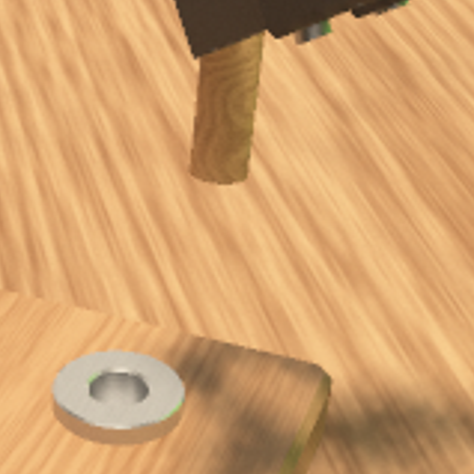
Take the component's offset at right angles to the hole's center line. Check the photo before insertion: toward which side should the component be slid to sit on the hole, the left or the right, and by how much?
The left, 14.2 mm
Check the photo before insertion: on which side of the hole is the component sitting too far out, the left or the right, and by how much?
The right, 14.2 mm
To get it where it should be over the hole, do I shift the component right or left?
left
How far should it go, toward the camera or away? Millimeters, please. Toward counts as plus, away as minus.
+5.4 mm
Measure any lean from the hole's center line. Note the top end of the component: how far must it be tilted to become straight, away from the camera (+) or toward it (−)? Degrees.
-7°
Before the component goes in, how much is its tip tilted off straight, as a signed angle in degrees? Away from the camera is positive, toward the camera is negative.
-7°
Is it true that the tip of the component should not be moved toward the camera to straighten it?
Yes
